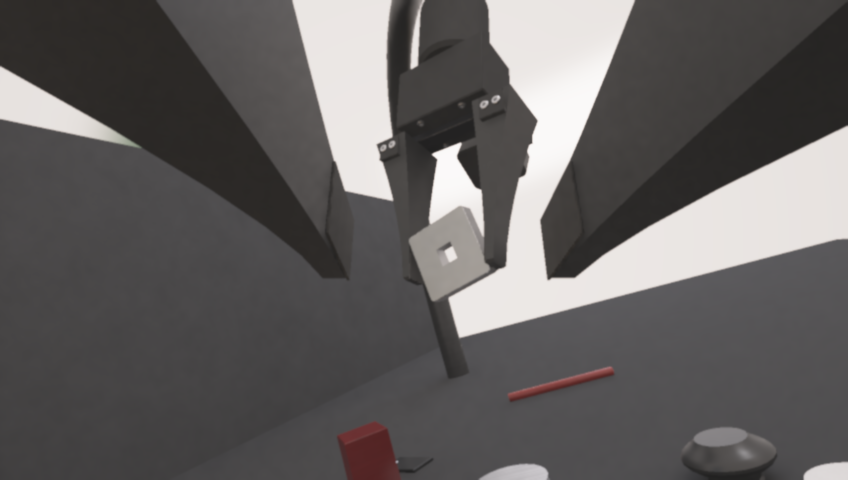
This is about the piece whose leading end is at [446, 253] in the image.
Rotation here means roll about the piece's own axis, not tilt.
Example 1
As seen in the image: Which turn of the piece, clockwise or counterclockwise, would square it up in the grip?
Clockwise
